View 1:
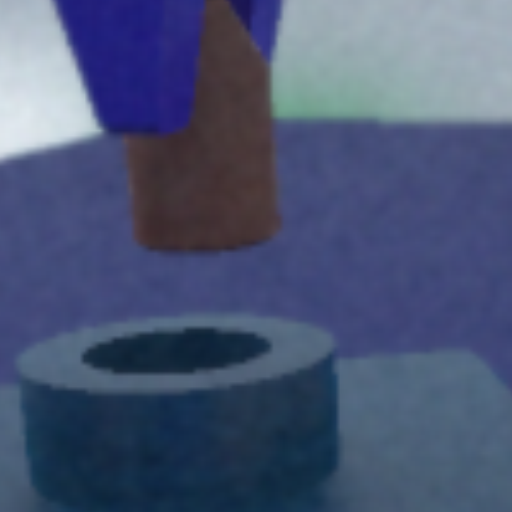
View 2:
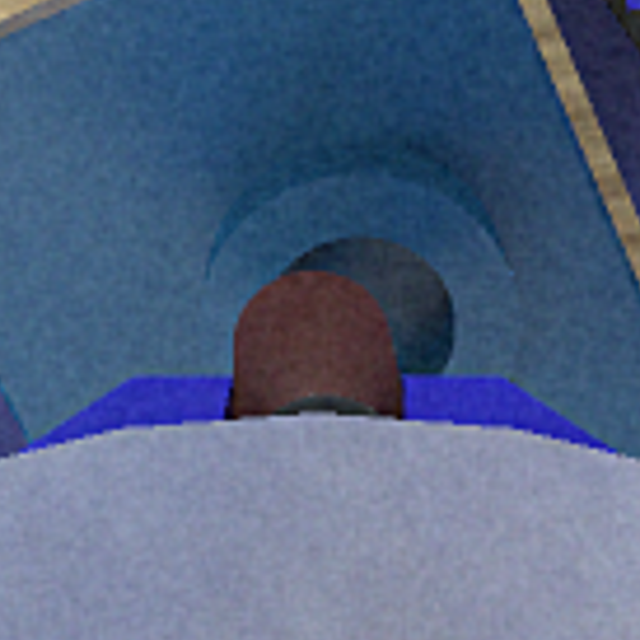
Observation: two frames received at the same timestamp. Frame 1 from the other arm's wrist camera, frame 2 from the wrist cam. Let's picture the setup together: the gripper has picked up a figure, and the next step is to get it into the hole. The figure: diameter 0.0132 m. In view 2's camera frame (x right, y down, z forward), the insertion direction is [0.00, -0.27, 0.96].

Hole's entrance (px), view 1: (176, 350)
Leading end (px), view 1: (208, 238)
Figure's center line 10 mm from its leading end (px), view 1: (198, 123)
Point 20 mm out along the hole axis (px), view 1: (158, 120)
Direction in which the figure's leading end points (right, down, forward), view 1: [0.06, 0.91, 0.41]
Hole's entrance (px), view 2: (359, 328)
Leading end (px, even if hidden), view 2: (311, 343)
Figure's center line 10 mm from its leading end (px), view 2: (316, 391)
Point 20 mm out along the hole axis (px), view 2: (365, 421)
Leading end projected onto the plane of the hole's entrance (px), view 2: (312, 304)
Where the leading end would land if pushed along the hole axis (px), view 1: (215, 340)
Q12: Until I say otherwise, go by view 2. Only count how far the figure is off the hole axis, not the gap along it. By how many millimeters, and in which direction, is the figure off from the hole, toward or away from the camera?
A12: 2.3 mm toward the camera
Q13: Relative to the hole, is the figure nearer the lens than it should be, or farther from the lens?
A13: Nearer
